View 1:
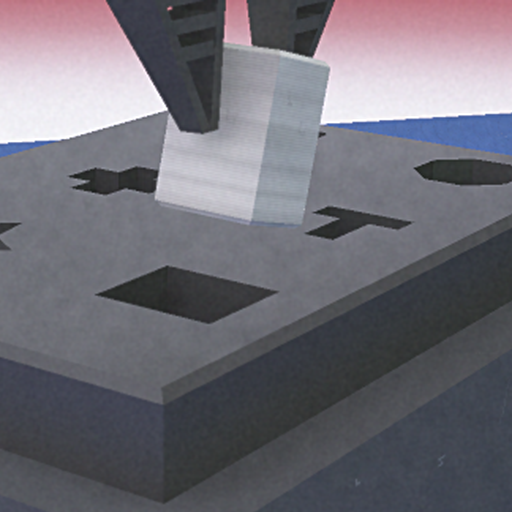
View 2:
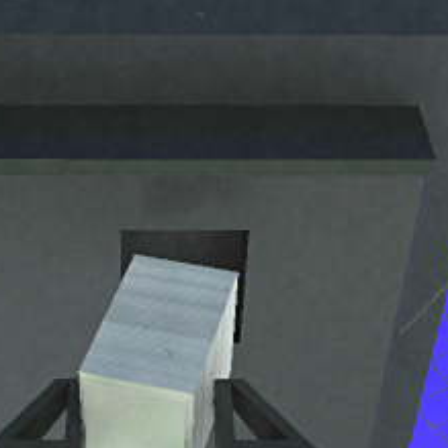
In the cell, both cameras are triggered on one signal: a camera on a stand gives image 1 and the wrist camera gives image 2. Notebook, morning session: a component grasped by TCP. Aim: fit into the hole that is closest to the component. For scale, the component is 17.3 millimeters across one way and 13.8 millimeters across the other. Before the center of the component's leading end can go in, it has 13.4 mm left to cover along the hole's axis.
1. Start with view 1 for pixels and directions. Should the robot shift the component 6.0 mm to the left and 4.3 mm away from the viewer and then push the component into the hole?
No. Tilt the component's back end 10° to the left and 12° toward the viewer, pivoting on its leading end. Then make that move, and slide it straight in.

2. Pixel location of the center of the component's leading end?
[227, 217]

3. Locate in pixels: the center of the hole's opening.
[187, 293]

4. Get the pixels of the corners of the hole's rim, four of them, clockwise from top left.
[94, 294], [167, 265], [279, 291], [209, 324]

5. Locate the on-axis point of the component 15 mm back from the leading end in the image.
[245, 115]

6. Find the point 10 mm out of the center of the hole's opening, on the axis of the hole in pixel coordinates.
[187, 230]

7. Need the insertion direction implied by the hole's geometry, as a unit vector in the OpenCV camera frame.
[0.00, 0.93, 0.37]

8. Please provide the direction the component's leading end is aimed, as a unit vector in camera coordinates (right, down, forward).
[-0.17, 0.97, 0.16]

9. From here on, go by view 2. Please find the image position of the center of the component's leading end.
[185, 310]

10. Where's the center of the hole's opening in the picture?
[183, 289]

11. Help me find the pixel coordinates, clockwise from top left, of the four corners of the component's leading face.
[141, 256], [233, 272], [227, 361], [142, 345]

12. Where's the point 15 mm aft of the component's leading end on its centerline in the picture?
[156, 384]

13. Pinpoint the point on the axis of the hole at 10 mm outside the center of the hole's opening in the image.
[184, 334]

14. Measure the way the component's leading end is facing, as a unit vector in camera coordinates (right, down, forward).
[0.27, -0.67, 0.70]

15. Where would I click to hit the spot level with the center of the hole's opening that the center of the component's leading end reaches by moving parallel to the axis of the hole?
[183, 250]

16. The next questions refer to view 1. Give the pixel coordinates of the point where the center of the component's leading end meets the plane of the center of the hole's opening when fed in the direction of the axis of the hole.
[226, 302]

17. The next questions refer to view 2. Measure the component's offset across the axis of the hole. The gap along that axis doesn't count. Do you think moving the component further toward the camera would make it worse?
Yes

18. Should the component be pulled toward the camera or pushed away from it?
pushed
